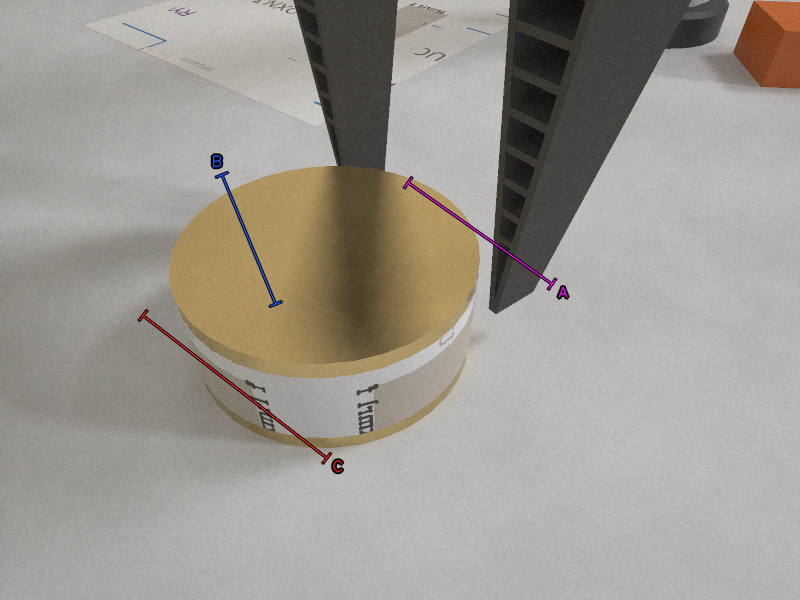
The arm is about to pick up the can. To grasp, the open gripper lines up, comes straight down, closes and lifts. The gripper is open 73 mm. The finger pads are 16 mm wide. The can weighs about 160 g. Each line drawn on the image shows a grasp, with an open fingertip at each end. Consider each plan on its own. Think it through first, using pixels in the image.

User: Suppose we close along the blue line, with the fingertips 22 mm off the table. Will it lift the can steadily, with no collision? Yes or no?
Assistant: Open fingertips: (221, 174) and (275, 304)
Way in: a finger hits the can at (298, 263).
Answer: No

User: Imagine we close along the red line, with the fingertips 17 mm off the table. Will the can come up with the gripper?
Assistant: Open fingertips: (143, 315) and (326, 458)
Way in: clear.
The fingers overlap it by 18 mm from their tips.
They meet a corner or a slope.
That's too steep for friction to hold.
Answer: No.
